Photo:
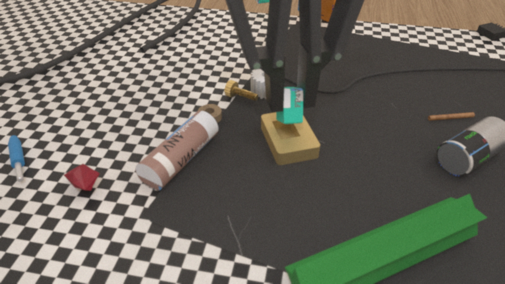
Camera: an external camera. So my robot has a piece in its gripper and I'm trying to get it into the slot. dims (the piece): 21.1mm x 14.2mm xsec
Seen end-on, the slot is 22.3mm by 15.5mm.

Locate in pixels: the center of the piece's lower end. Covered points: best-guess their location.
[289, 121]
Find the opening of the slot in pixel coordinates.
[285, 128]
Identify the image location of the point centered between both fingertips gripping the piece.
[290, 102]
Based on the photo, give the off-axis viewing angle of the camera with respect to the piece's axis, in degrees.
82°
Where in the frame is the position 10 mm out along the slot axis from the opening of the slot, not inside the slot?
[286, 118]
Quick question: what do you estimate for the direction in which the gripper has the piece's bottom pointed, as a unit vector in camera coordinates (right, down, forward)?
[0.02, 0.98, 0.19]
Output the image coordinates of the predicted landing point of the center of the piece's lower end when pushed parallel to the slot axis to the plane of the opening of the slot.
[288, 129]
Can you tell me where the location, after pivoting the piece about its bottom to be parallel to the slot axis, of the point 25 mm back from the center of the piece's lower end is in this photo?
[291, 93]
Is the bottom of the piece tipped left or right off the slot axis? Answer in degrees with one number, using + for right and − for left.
4
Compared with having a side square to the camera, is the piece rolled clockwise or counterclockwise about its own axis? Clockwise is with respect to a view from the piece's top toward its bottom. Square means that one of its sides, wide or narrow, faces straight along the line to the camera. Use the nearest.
counterclockwise
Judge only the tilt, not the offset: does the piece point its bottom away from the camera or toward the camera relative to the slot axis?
toward
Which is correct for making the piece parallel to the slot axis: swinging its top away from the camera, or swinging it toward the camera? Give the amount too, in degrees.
toward, 30°
